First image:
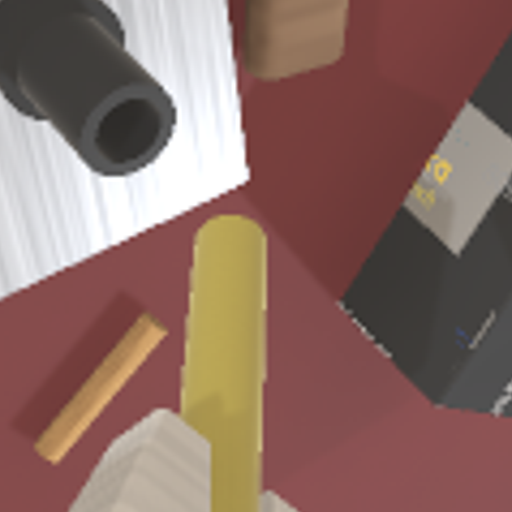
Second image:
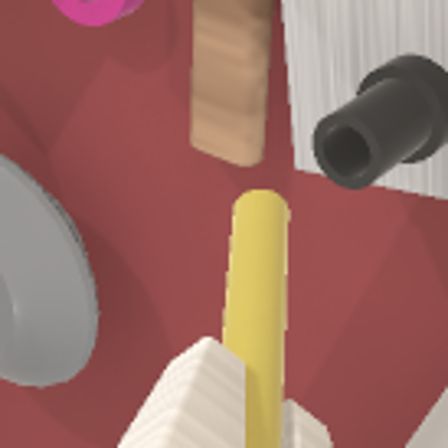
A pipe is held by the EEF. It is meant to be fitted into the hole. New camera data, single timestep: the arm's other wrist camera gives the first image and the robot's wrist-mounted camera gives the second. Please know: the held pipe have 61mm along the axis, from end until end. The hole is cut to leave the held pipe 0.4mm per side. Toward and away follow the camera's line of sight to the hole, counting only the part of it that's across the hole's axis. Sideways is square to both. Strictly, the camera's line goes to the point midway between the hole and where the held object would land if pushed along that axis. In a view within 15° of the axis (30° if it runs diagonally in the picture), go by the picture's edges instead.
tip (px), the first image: (231, 245)
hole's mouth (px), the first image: (128, 130)
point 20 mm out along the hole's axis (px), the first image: (222, 232)
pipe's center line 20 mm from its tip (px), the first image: (223, 368)
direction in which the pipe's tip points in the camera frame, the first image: [0.00, -0.63, 0.77]
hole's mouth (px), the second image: (346, 151)
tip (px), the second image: (261, 212)
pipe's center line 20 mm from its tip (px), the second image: (255, 305)
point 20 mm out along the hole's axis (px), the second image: (268, 205)
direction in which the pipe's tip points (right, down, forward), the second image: [0.00, -0.63, 0.77]
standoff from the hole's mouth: 22 mm
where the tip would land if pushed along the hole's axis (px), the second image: (347, 152)
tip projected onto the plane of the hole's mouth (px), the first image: (127, 131)

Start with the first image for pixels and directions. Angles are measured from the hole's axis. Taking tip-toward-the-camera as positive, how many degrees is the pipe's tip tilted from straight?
-23.6 degrees

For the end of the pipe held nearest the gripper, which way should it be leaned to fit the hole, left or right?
right

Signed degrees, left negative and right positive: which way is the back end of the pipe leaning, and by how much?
-24.3°
